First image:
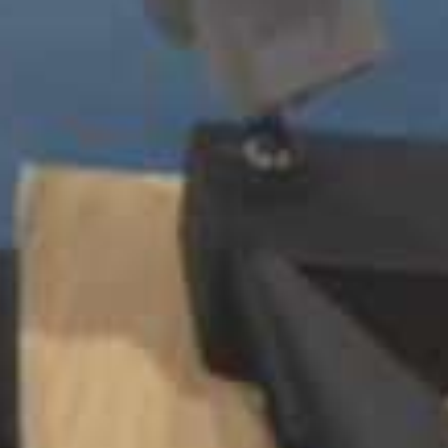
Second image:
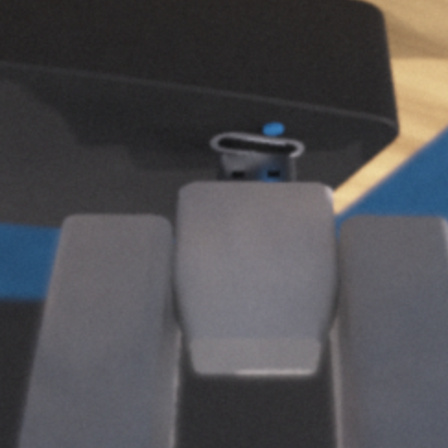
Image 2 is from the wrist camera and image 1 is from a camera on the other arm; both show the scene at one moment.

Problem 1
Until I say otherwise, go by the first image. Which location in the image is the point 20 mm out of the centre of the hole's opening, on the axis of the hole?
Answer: (286, 0)

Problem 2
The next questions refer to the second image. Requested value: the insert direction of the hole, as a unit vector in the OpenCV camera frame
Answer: [-0.05, -0.94, 0.34]

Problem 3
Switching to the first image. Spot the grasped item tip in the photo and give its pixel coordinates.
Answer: (270, 142)

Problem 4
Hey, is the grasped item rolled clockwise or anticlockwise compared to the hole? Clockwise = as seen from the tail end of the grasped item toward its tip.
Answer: anticlockwise

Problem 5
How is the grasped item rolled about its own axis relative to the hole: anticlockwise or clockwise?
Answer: anticlockwise

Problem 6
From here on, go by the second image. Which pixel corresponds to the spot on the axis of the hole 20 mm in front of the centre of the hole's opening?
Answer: (265, 328)

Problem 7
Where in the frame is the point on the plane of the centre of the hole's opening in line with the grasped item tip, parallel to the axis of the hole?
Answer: (255, 146)

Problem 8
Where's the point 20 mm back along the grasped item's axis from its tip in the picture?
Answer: (255, 314)

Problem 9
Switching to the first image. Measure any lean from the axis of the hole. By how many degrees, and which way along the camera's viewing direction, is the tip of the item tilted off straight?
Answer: 13° away from the camera

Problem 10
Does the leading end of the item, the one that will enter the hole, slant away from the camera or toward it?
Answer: away

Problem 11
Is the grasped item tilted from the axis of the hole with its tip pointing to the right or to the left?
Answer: right

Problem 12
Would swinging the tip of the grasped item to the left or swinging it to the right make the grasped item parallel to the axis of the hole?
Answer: left

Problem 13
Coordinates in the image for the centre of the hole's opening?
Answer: (266, 154)

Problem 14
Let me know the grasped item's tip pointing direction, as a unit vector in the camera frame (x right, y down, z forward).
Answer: [0.27, 0.84, 0.47]

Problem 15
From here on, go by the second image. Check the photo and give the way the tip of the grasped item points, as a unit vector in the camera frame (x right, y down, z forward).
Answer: [-0.01, -0.74, 0.67]

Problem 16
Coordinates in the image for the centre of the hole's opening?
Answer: (257, 145)

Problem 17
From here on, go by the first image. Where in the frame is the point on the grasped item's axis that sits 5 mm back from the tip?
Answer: (262, 107)

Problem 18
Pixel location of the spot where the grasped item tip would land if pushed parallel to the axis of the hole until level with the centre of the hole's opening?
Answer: (268, 155)

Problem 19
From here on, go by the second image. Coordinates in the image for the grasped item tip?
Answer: (256, 160)
